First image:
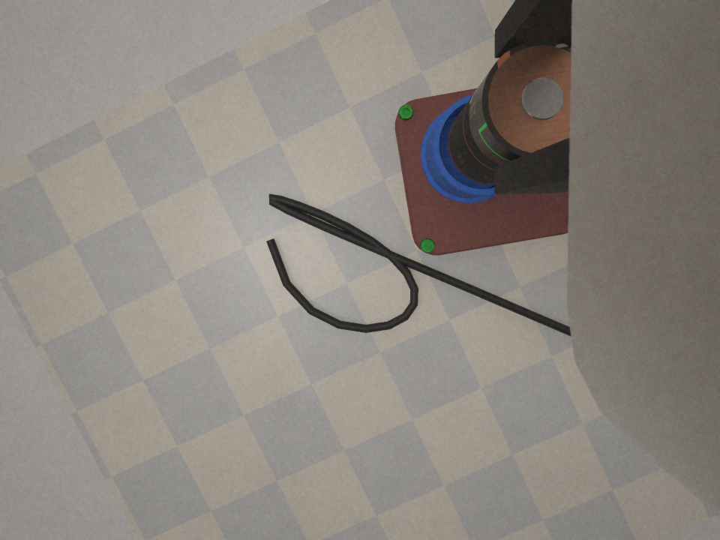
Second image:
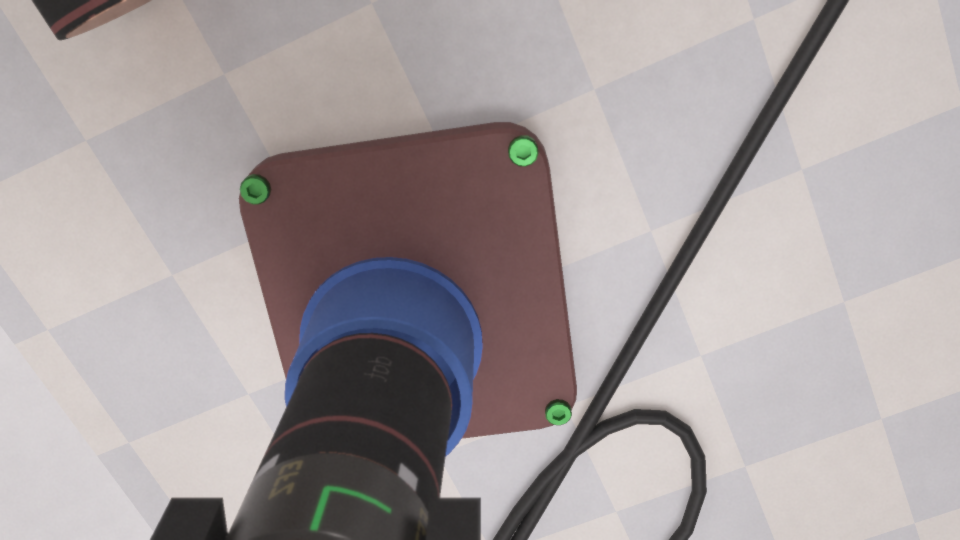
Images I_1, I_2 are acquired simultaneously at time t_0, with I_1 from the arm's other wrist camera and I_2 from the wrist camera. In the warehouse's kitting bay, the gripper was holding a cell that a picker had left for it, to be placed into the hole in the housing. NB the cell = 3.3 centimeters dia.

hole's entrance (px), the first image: (483, 144)
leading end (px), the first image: (489, 142)
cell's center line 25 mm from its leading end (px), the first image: (506, 128)
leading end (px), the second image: (375, 400)
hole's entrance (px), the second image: (378, 402)
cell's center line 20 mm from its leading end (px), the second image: (358, 456)
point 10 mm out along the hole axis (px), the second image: (372, 428)
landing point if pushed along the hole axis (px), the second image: (376, 394)
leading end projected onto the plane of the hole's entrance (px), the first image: (488, 143)
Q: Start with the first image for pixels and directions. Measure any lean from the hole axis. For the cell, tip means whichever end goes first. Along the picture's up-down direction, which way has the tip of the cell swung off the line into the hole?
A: Downward
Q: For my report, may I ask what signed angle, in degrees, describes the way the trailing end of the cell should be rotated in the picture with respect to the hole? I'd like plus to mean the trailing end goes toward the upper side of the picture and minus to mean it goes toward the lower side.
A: -2°
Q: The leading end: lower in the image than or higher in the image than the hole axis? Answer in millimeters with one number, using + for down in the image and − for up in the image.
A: -0.3
